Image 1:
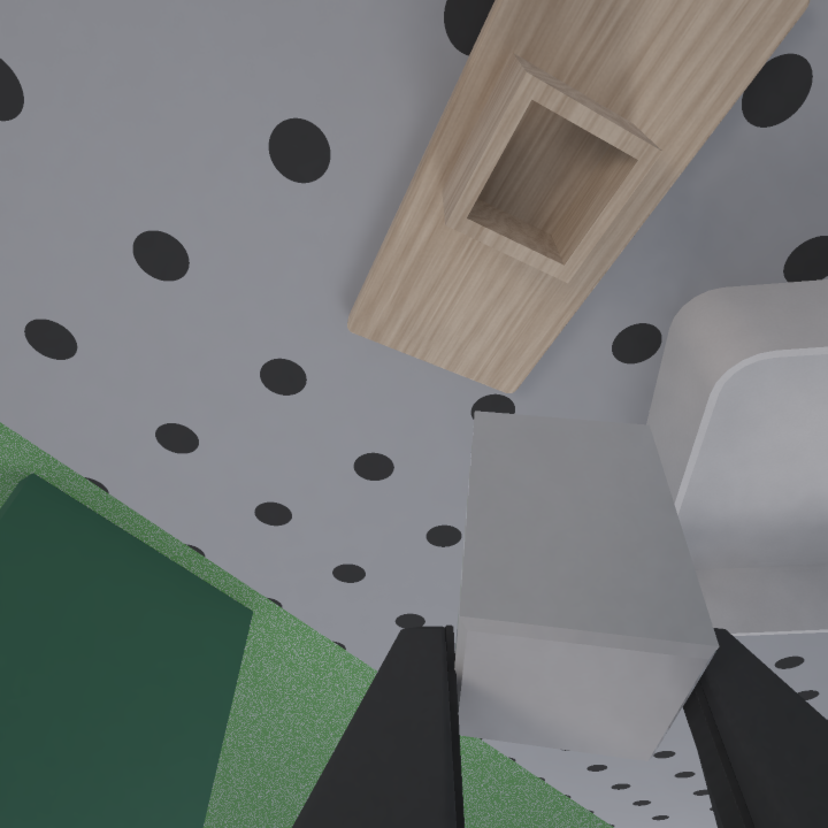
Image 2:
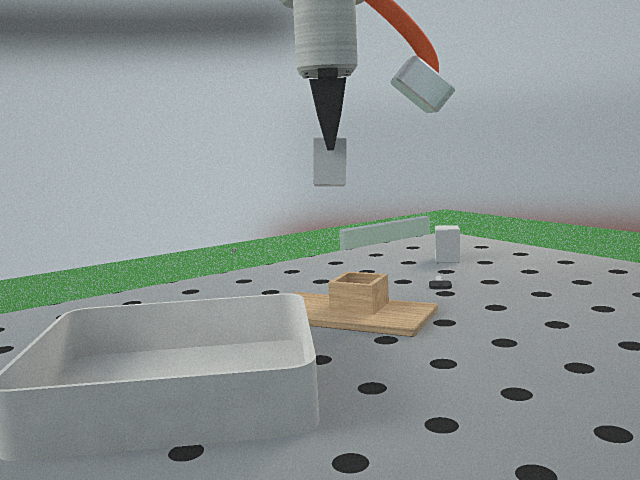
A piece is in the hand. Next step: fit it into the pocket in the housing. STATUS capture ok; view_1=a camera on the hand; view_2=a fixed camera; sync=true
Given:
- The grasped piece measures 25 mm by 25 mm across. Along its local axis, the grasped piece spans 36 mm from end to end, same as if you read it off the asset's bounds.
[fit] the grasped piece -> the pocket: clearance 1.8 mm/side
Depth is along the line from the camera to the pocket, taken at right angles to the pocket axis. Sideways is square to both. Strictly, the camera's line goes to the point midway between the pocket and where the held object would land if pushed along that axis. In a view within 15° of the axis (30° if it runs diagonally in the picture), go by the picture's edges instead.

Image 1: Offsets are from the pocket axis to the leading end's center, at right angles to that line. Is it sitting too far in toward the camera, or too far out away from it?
Too far out away from it
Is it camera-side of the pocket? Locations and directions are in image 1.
No.
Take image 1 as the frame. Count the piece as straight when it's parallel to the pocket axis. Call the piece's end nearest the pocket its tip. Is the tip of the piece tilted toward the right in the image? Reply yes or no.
yes
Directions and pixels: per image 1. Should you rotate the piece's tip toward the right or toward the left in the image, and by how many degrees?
Toward the left, 5.2°
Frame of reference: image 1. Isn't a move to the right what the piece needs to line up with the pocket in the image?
Yes
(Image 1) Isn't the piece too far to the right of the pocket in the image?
No
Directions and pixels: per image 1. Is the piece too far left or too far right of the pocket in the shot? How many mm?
Left, 17 mm
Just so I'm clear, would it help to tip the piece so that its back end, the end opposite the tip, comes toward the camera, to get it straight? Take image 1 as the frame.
No
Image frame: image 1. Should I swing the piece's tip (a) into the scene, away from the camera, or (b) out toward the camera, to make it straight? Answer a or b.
b
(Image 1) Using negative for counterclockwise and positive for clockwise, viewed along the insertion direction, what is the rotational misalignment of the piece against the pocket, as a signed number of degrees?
-25.5°
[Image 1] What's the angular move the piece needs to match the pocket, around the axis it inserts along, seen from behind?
25.5 degrees clockwise
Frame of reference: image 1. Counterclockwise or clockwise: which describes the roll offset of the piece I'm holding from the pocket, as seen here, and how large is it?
Counterclockwise, 25.5°.
